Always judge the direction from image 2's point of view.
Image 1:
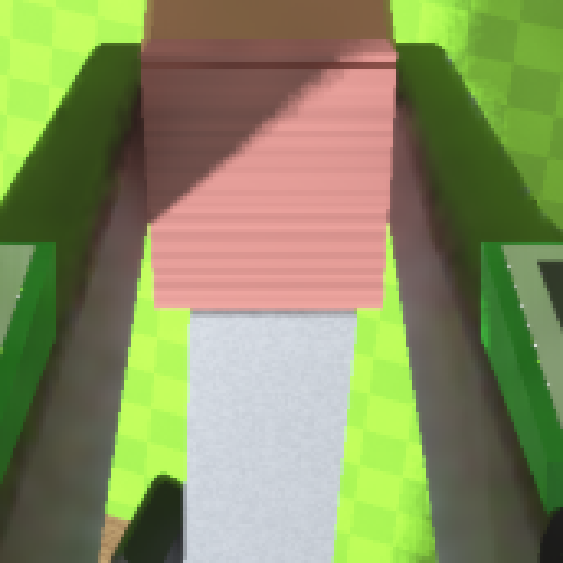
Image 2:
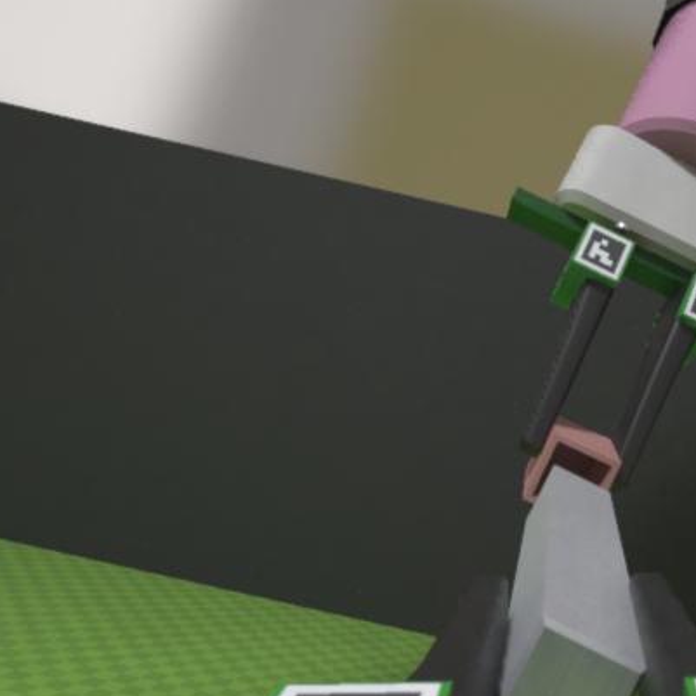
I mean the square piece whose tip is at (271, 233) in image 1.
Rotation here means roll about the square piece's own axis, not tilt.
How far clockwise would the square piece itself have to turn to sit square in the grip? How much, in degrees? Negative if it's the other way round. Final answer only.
-27
